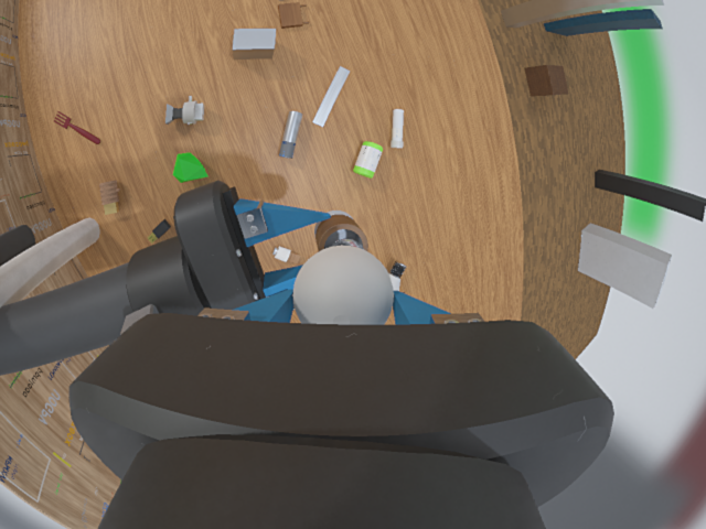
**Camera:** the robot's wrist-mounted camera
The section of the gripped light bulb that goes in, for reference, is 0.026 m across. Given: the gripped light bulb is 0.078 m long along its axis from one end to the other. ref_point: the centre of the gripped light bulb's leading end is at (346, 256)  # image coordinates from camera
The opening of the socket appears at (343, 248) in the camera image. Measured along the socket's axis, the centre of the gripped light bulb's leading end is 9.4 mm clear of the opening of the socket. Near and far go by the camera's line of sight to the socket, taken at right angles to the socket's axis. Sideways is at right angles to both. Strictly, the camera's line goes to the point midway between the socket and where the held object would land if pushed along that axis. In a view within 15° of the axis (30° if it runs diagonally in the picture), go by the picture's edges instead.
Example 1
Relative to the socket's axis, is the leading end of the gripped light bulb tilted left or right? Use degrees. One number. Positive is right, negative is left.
9

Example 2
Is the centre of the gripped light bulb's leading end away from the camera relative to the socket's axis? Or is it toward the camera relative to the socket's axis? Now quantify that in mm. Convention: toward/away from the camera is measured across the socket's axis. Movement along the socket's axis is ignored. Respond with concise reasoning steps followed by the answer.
Leading end at (346, 256), socket at (343, 248)
Gap along the axis ≈ 9.4 mm
Pushed straight in, it lands at (343, 251)
Its miss has a component of 3.3 px away from the camera
Scale that way ≈ 1.36 px/mm
Offset = 3.3 / 1.36 = 2.4 mm
Answer: away, 2.4 mm

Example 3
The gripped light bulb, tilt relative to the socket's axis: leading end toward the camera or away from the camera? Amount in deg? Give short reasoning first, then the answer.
Leading end at (346, 256)
50 mm back along its center line: (343, 290)
If it were straight, that would be at (364, 295)
The difference has a component of 11.4 px toward the camera
At about 1.75 px/mm, that's 11.4 / 1.75 = 6.5 mm
Its rear end leans asin(6.5 / 50) = 7° that way, so its leading end points away from the camera
Answer: away, 7 degrees
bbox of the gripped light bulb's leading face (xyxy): [328, 239, 364, 273]
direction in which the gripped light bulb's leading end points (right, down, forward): [0.00, -0.33, 0.94]
